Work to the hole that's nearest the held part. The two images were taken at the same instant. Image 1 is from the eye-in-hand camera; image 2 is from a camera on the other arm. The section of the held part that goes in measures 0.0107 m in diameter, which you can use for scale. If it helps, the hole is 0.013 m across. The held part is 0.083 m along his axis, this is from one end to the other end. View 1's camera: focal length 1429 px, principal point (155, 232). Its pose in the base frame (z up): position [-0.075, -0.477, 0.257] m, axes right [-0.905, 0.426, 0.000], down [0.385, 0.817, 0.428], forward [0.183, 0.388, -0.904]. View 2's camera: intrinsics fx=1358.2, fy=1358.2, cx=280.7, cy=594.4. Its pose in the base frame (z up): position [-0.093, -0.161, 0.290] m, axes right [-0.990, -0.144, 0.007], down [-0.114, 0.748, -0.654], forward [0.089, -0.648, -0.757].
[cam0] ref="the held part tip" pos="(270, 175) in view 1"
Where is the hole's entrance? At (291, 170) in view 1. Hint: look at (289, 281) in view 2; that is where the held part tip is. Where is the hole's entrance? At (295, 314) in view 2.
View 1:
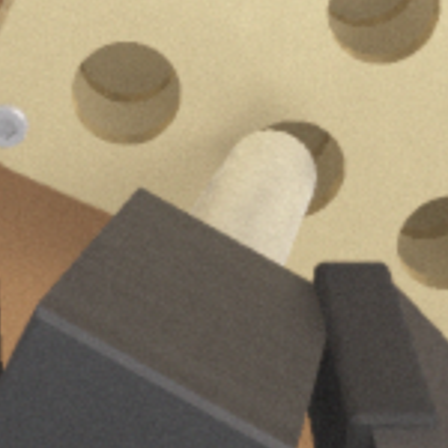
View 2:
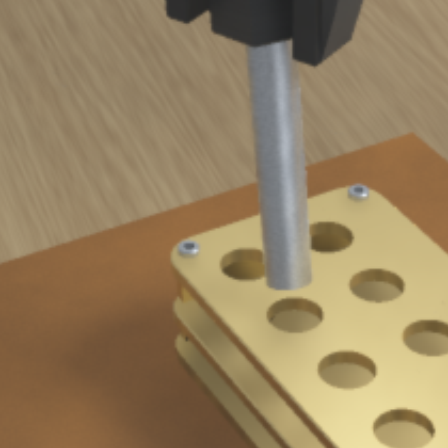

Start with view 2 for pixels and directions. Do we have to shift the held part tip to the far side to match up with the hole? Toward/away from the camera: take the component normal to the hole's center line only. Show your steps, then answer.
View 2: tip at (289, 281), hole at (295, 314)
View 1: tip at (270, 175), hole at (291, 170)
Let g be the gap along the axis, d the offset away from view 2's camera, and s the offset to the right in view 2
s ≈ -1.5 mm
In view 2 it looks 7.4 mm out along the axis: 0.79 g + 0.61 d = 7.4
In view 1 it looks 0.0 mm out along the axis: 0.4 g - 0.87 d - 0.3 s = 0.0
Solving: g = 6.6 mm, d = 3.6 mm
Answer: No
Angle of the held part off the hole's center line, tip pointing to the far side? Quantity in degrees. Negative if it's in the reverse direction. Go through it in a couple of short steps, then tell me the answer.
If it were straight, the held part would be seen about 54° from end-on
It's seen about 68° from end-on
Its tail end leans 68 - 54 = 14° to the far side, so its tip points to the near side
Answer: -14
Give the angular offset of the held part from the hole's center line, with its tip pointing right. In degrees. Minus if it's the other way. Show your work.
Tip at (289, 281)
50 mm back along its center line: (271, 49)
If it were straight, that would be at (292, 71)
The difference has a component of 21.3 px left
At about 4.98 px/mm, that's 21.3 / 4.98 = 4.3 mm
Its tail end leans asin(4.3 / 50) = 5° that way, so its tip points right
Answer: 5
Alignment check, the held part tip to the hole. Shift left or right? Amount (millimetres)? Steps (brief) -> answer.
Tip at (289, 281), hole at (295, 314)
Gap along the axis ≈ 6.6 mm
Pushed straight in, it lands at (288, 305)
Its miss has a component of 6.5 px left
Scale that way ≈ 4.38 px/mm
Offset = 6.5 / 4.38 = 1.5 mm
Answer: 1.5 mm right
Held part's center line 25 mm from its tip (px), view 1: (238, 234)
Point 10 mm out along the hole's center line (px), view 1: (299, 204)
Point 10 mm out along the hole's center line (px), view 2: (295, 278)
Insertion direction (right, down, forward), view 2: [-0.01, 0.65, 0.76]
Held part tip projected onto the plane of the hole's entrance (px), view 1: (266, 153)
